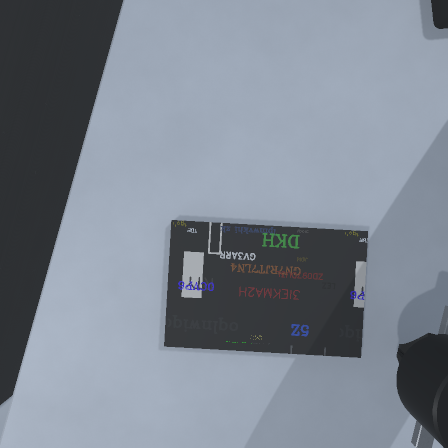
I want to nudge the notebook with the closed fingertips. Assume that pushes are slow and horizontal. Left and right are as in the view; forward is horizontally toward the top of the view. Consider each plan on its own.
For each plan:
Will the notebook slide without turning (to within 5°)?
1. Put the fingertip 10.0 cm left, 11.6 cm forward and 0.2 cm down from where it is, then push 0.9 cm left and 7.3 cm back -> No
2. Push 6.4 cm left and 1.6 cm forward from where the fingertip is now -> No
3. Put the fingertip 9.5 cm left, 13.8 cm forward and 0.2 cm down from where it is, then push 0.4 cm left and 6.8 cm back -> Yes
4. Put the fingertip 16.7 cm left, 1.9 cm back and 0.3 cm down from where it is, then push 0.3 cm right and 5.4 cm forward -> No
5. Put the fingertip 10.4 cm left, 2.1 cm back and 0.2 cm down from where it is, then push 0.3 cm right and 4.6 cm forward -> Yes
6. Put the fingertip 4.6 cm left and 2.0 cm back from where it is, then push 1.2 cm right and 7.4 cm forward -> No
